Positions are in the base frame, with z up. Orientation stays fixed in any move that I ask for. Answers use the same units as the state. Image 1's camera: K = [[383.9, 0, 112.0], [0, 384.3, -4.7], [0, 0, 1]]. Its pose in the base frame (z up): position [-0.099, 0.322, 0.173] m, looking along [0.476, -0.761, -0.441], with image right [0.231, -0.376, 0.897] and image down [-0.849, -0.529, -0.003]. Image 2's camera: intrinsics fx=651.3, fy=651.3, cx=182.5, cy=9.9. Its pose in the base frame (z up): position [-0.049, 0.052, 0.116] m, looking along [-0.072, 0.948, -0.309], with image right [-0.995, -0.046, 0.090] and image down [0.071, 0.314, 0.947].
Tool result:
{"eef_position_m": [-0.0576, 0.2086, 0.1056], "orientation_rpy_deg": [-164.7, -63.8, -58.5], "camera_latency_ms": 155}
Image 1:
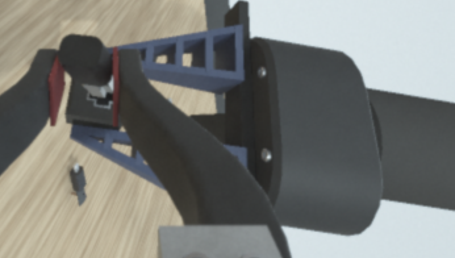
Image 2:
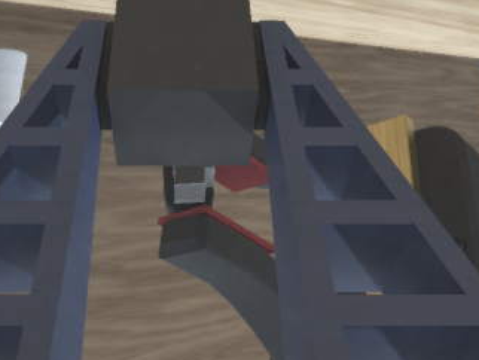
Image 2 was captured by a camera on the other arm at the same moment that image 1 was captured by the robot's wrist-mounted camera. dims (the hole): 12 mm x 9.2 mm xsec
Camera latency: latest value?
155 ms
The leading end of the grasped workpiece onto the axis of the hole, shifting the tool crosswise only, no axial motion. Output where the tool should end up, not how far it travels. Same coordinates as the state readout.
[-0.0573, 0.2078, 0.1071]
